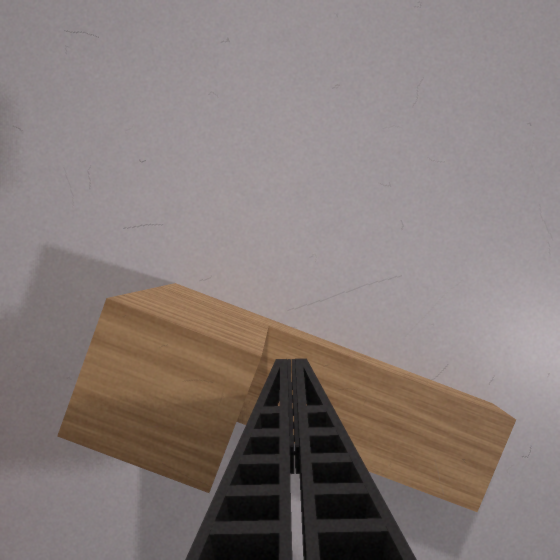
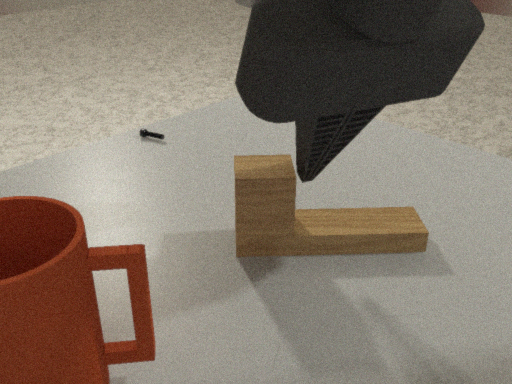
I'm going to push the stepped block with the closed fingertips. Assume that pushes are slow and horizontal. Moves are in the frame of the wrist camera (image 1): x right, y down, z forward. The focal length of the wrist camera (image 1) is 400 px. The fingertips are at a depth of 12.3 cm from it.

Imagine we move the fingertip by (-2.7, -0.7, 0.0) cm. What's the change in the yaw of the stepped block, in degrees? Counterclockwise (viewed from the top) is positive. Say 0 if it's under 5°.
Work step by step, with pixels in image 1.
The push goes from (291, 372) to (204, 349).
In image 1, it goes mostly left.
The center of mass is at (265, 384). Projected to the push's height, it's at (260, 410).
The push's line passes above the center of mass.
Pushing left, above the center of mass, turns it counterclockwise.
Answer: 9
